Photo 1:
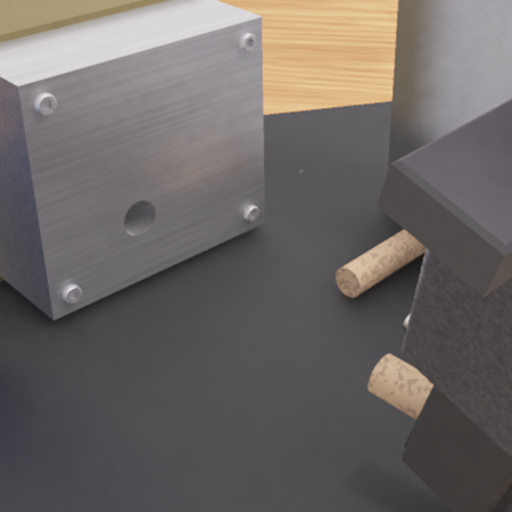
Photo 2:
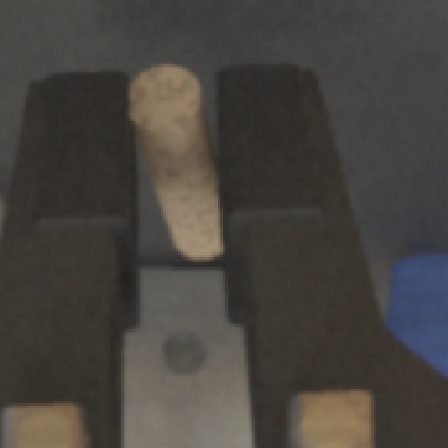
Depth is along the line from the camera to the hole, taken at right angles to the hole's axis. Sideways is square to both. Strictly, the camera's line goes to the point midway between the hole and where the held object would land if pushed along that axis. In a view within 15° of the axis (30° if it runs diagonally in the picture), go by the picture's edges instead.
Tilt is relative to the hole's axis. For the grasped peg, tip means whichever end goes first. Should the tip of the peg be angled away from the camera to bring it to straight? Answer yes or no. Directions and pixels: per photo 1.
yes
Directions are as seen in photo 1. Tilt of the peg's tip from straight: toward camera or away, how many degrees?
Toward, 10°
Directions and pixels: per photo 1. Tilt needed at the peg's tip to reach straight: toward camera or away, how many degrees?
Away, 10°
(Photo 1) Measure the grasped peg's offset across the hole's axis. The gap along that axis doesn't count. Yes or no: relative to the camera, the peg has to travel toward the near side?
No
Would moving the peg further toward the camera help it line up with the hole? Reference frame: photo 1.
No
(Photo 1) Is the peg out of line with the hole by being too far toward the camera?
Yes
